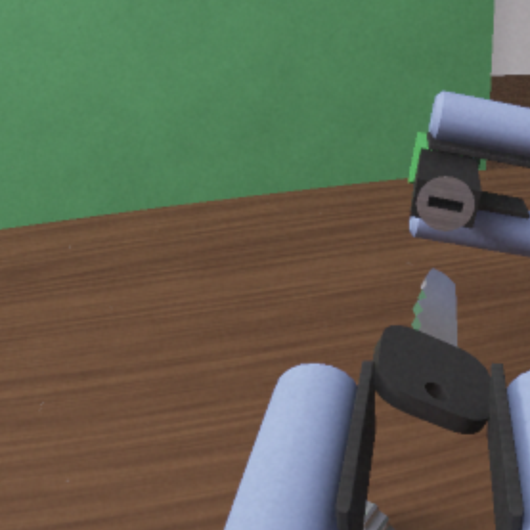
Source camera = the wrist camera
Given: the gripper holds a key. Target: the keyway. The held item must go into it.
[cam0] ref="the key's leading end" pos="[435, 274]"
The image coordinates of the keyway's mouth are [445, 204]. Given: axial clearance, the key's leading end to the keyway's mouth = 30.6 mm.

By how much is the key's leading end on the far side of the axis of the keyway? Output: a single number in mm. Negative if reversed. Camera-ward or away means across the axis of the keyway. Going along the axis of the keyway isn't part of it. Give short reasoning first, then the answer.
Leading end at [435, 274], keyway at [445, 204]
Gap along the axis ≈ 30.6 mm
Pushed straight in, it lands at [436, 220]
Its miss has a component of 16.3 px further from the camera
Scale that way ≈ 3.92 px/mm
Offset = 16.3 / 3.92 = 4.2 mm
Answer: +4.2

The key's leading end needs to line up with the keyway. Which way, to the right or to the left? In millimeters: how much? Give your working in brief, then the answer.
Leading end at [435, 274], keyway at [445, 204]
Gap along the axis ≈ 30.6 mm
Pushed straight in, it lands at [436, 220]
Its miss has a component of 9.1 px to the left
Scale that way ≈ 4.17 px/mm
Offset = 9.1 / 4.17 = 2.2 mm
Answer: 2.2 mm right

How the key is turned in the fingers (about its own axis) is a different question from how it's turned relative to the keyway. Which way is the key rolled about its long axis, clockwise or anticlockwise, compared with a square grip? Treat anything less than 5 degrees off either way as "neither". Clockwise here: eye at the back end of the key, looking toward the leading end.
Clockwise

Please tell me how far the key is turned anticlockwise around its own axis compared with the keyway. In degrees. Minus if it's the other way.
-14
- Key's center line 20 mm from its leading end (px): [434, 322]
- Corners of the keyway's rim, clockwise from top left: [429, 195], [464, 202], [461, 212], [426, 205]
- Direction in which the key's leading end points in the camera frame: [0.02, -0.38, 0.92]
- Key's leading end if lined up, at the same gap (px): [446, 255]
